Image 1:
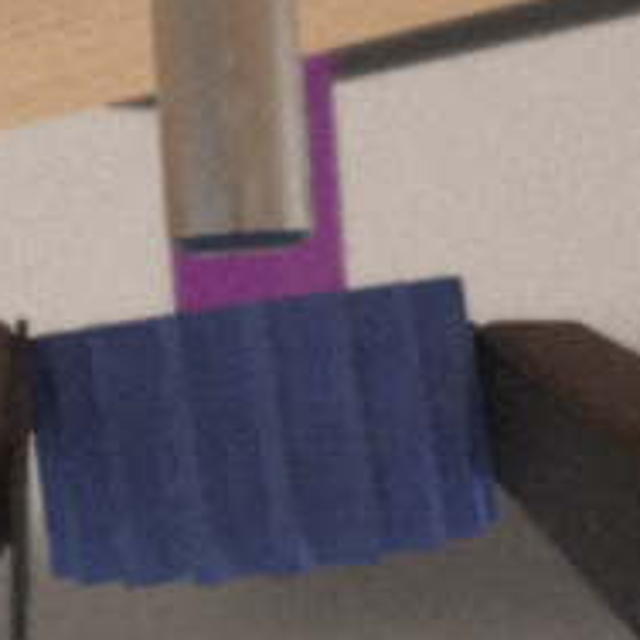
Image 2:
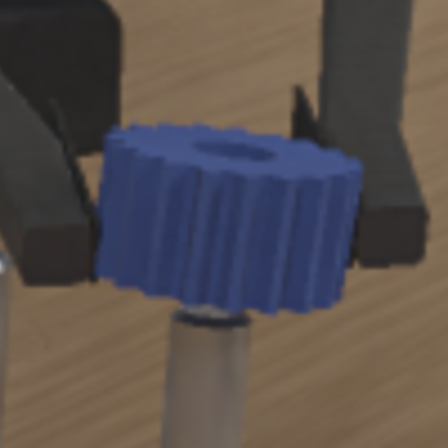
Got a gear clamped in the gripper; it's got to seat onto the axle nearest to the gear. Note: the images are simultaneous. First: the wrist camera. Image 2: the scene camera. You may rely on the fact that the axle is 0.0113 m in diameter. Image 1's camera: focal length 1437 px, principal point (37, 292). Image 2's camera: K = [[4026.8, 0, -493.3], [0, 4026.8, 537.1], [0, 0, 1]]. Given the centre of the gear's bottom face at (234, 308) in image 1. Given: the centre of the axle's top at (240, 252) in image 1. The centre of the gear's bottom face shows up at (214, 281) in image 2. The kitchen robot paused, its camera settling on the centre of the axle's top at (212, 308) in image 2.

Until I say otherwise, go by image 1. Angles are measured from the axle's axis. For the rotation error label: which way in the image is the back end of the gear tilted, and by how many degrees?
Right, 4°
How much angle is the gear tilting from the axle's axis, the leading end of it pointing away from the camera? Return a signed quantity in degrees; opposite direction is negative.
1
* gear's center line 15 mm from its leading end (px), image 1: (263, 499)
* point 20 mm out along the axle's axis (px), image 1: (258, 512)
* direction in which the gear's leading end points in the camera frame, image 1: [-0.14, -0.99, 0.05]
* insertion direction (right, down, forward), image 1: [-0.07, -1.00, 0.03]
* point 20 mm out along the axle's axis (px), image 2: (223, 166)
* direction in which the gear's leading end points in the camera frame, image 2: [-0.10, 0.95, 0.30]
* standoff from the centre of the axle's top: 4.3 mm
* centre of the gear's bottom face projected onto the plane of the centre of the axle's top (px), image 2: (211, 312)
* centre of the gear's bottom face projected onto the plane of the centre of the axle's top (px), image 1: (230, 253)
